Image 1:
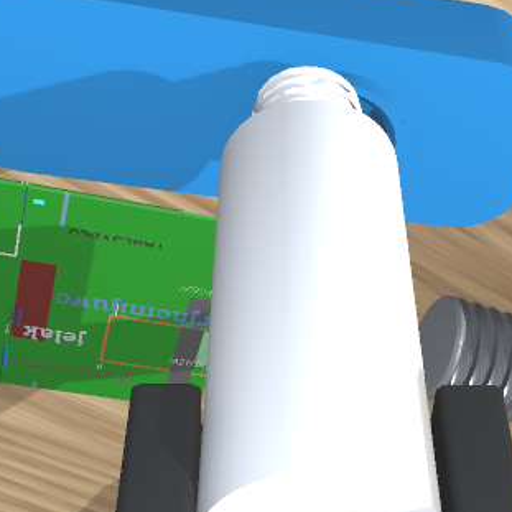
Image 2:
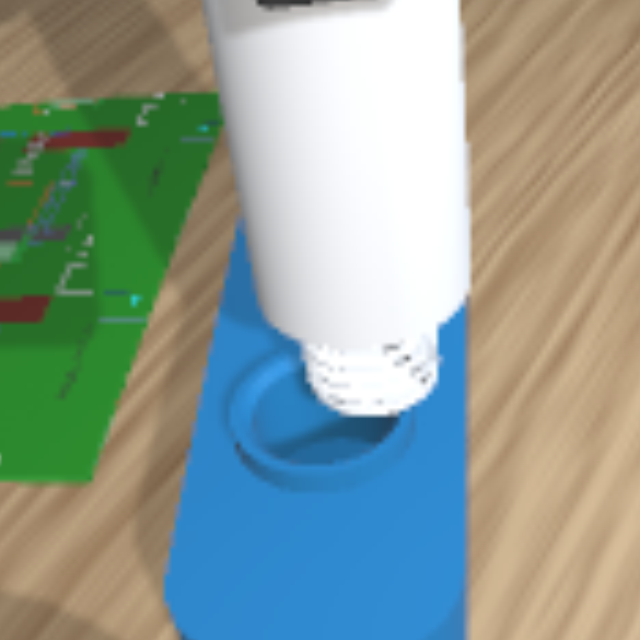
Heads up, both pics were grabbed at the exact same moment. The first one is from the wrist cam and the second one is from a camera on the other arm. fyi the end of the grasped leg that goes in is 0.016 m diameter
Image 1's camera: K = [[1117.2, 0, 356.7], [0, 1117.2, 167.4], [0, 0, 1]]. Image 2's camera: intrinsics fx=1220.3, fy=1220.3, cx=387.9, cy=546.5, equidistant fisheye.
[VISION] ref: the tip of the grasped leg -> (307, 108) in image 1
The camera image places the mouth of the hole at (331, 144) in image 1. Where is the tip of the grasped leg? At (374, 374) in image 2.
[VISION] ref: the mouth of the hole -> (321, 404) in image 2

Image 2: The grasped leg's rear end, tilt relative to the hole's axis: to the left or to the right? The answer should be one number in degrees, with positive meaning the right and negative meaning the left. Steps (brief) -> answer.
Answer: Tip at (374, 374)
30 mm back along its center line: (350, 164)
If it were straight, that would be at (350, 165)
The difference has a component of 0.1 px to the right
At about 9.67 px/mm, that's 0.1 / 9.67 = 0.0 mm
Its rear end leans asin(0.0 / 30) = 0° that way
So: 0

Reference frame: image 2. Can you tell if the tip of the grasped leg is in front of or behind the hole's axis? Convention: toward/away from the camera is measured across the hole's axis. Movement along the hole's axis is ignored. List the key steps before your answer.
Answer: Image 2: tip at (374, 374), hole at (321, 404)
Image 1: tip at (307, 108), hole at (331, 144)
Let g be the gap along the axis, d the offset away from image 2's camera, and s the offset to the right in image 2
s ≈ 6.7 mm
In image 2 it looks 2.7 mm out along the axis: 0.72 g + 0.7 d - 0.02 s = 2.7
In image 1 it looks -3.2 mm across the axis (right is positive): -1.0 d + 0.1 s = -3.2
Solving: g = 0.2 mm, d = 3.9 mm
So: behind

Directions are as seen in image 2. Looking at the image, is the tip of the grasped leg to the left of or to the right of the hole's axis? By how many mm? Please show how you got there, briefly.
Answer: Tip at (374, 374), hole at (321, 404)
Gap along the axis ≈ 0.2 mm
Pushed straight in, it lands at (374, 375)
Its miss has a component of 56.4 px to the right
Scale that way ≈ 8.42 px/mm
Offset = 56.4 / 8.42 = 6.7 mm
So: right, 6.7 mm
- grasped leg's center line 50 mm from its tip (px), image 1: (314, 370)
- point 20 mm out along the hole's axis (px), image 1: (336, 233)
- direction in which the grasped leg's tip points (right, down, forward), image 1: [-0.05, -0.63, 0.78]
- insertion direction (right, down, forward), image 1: [-0.06, -0.63, 0.78]
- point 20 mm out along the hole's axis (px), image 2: (300, 272)
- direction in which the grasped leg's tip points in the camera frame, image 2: [0.07, 0.63, 0.78]
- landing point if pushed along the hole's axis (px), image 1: (307, 107)
